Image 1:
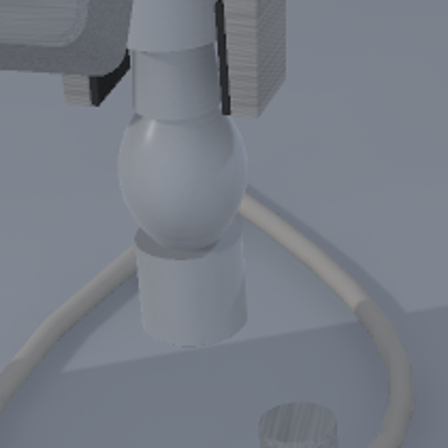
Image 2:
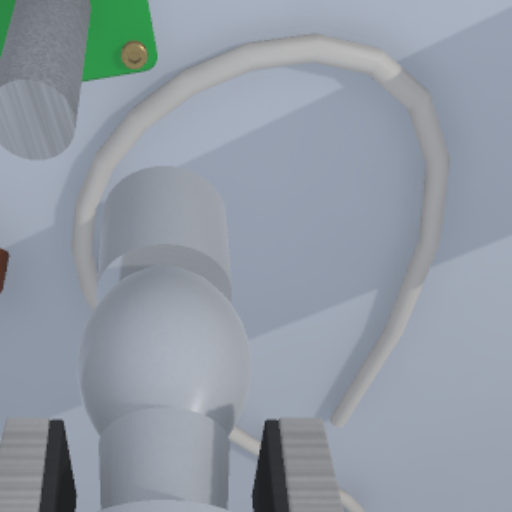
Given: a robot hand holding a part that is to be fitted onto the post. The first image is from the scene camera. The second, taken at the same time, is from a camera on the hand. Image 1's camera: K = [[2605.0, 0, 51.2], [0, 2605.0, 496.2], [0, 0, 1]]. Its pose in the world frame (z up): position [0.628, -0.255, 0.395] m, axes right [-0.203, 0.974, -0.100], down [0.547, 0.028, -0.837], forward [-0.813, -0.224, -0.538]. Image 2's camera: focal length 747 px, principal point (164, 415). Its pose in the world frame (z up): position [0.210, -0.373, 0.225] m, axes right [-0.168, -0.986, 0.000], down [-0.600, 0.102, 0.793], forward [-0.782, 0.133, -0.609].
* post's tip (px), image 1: (297, 422)
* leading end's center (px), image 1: (195, 320)
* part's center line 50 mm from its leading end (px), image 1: (178, 119)
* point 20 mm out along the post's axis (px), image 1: (293, 344)
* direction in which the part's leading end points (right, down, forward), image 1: [0.10, 0.84, 0.54]
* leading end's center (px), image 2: (164, 218)
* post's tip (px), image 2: (31, 121)
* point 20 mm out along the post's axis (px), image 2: (19, 182)
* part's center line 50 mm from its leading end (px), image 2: (164, 424)
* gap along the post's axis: 17.7 mm
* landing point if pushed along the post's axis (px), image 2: (164, 164)
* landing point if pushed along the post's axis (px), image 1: (200, 387)

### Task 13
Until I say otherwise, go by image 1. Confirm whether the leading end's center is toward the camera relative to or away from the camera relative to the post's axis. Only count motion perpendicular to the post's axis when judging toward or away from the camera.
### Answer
away

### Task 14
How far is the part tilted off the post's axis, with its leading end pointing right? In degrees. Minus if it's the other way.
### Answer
0

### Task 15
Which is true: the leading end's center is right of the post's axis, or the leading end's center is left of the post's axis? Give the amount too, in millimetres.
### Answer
left, 21.4 mm

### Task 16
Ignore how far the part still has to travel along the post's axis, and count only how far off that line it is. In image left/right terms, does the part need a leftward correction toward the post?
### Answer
No

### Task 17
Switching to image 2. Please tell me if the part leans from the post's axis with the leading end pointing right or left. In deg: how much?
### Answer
0°
